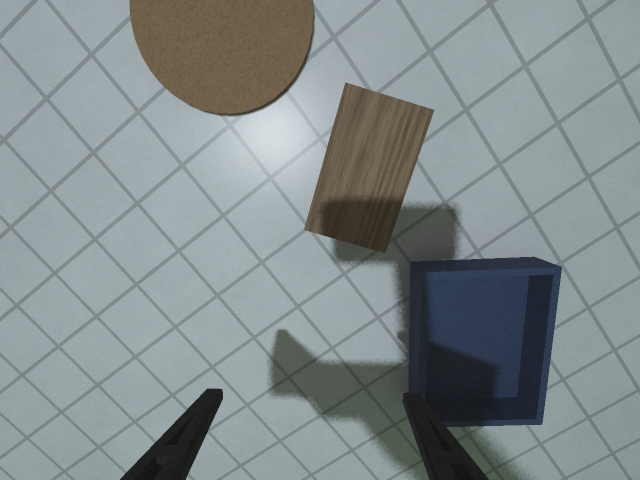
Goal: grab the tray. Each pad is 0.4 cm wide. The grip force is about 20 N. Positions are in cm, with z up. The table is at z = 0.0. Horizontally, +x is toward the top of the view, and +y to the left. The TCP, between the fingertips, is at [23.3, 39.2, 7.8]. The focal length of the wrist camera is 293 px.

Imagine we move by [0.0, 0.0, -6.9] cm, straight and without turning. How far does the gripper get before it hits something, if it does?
All the way

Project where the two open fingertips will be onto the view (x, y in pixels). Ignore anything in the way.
[262, 310] and [372, 312]

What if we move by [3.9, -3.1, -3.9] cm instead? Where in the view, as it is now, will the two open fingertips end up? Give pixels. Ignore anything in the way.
[311, 260] and [452, 262]

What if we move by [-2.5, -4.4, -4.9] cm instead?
[338, 368] and [458, 371]

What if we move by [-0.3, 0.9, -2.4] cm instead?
[222, 359] and [368, 362]

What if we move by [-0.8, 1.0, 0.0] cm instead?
[198, 411] and [374, 415]
